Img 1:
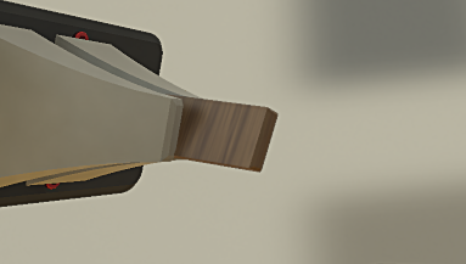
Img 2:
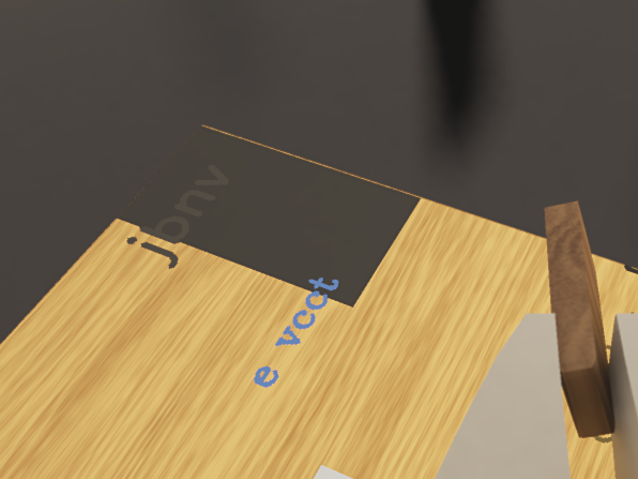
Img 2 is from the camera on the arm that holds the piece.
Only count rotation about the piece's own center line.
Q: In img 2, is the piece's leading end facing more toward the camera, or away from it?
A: away

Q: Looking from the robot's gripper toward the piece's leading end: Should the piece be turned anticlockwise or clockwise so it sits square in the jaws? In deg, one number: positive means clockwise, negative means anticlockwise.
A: 15

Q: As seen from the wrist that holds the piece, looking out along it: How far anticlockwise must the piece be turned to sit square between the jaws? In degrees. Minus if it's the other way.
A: -15

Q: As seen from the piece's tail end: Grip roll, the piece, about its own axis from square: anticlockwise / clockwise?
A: anticlockwise

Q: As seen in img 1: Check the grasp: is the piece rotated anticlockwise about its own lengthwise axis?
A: no

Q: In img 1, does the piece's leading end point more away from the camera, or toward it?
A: toward
